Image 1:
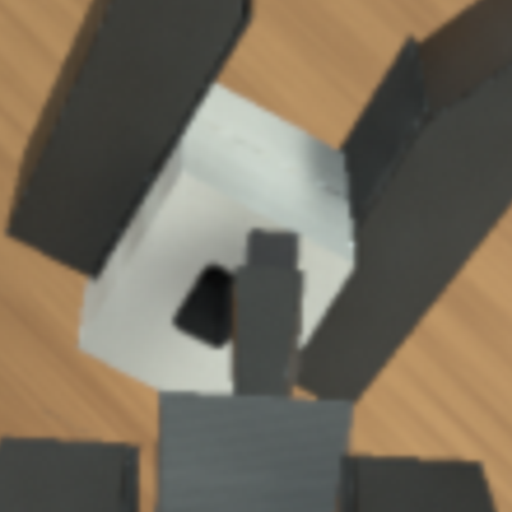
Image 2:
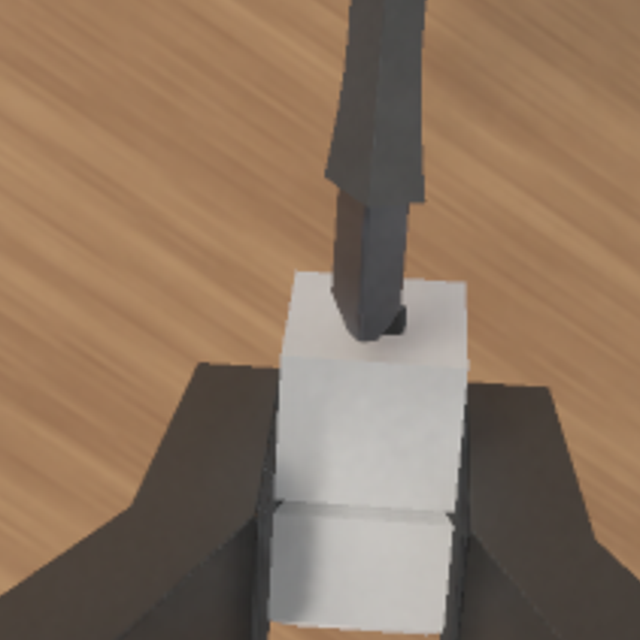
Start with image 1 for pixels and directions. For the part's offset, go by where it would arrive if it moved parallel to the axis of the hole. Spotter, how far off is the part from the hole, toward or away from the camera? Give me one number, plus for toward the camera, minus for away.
+5.0 mm

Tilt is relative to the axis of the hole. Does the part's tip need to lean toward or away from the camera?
It needs to lean away from the camera.

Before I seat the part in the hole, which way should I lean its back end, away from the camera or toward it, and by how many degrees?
Toward the camera, by 4 degrees.

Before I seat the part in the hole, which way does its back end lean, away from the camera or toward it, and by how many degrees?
Away from the camera, by 4 degrees.

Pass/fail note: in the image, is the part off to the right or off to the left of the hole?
Off to the right

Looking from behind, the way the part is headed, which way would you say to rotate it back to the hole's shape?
Clockwise.

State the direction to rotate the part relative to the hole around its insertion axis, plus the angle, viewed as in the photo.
clockwise, 27°

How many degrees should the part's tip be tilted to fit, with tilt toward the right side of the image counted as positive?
-3°
